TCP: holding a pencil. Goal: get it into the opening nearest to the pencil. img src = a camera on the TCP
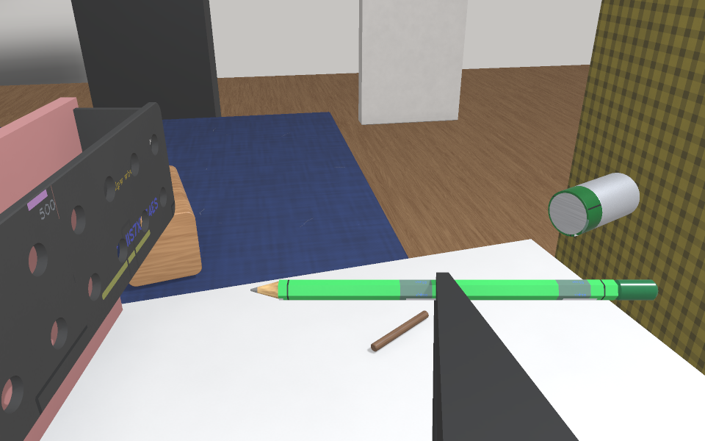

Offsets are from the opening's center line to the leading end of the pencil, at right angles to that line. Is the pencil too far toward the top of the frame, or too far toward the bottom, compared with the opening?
Too far toward the bottom

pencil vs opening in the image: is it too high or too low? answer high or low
low

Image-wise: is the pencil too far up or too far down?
Too far down

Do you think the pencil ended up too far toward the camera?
Yes

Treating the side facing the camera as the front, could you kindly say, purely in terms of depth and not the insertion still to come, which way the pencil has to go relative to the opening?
Toward the back
